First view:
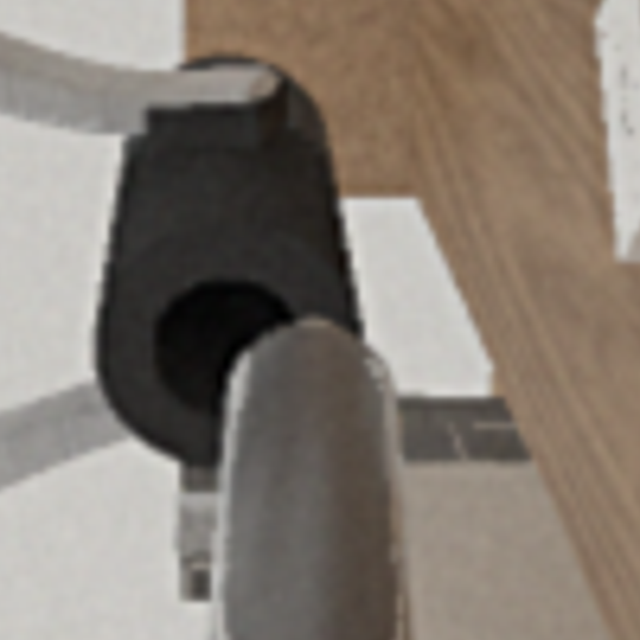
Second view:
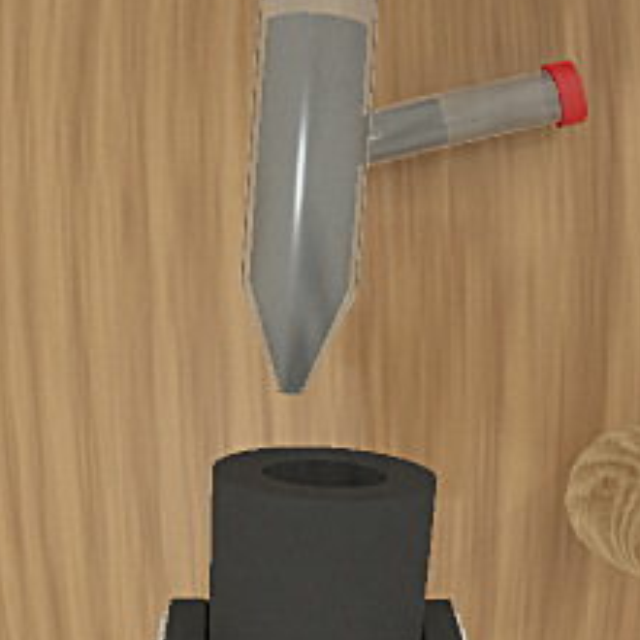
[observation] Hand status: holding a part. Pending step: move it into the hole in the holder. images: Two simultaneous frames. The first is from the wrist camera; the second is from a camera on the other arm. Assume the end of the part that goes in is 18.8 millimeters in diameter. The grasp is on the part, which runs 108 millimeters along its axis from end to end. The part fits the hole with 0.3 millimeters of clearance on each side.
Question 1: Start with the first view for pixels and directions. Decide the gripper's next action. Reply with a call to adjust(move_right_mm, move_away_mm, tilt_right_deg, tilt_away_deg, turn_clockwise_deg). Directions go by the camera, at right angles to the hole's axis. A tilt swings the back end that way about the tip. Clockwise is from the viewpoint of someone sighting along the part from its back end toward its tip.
adjust(-10.4, 5.9, 3, -2, 0)
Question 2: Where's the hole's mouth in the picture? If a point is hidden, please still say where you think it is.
(229, 350)
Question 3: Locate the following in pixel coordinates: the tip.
(312, 335)
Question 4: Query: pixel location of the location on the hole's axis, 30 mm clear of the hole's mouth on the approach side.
(230, 460)
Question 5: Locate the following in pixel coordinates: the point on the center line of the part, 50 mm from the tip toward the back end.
(311, 562)
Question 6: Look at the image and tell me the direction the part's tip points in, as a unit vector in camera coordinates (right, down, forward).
[0.06, -0.49, 0.87]
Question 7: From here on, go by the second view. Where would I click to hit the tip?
(290, 391)
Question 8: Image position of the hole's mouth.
(325, 470)
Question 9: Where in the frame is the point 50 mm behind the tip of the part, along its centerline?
(313, 83)
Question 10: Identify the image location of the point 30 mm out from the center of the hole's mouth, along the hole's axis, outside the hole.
(335, 272)
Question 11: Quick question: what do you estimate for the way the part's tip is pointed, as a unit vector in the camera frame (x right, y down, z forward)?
[-0.07, 0.96, 0.28]
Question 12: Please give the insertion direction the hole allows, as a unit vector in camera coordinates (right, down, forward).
[-0.04, 0.97, 0.23]
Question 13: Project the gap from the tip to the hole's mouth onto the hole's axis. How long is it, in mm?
10.4 mm
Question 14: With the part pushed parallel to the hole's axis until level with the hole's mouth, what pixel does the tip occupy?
(287, 453)
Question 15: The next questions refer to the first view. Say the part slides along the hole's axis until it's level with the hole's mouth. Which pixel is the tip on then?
(309, 302)
